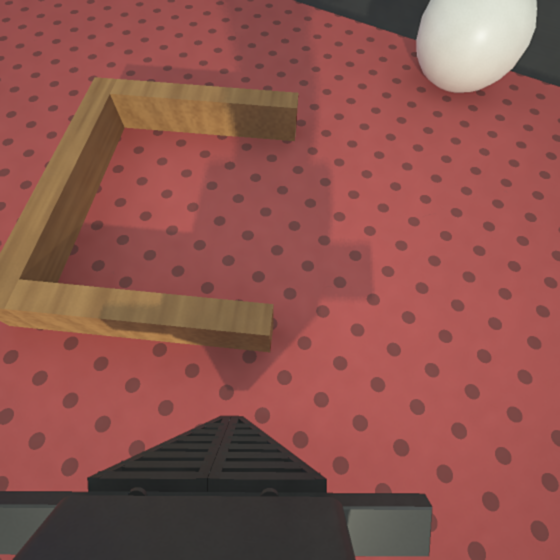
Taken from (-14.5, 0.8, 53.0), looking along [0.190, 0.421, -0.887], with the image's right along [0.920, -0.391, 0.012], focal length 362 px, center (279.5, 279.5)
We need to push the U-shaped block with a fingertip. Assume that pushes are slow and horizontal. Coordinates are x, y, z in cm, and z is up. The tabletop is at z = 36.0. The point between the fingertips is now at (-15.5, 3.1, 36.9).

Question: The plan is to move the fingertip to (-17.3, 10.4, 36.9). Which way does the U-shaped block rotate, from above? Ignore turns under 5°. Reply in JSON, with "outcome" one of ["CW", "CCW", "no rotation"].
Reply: {"outcome": "no rotation"}

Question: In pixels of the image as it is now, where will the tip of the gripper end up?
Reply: (146, 290)

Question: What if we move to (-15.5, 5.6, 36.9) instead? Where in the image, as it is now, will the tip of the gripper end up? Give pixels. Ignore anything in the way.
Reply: (212, 365)

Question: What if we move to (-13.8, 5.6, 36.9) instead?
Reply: (247, 351)
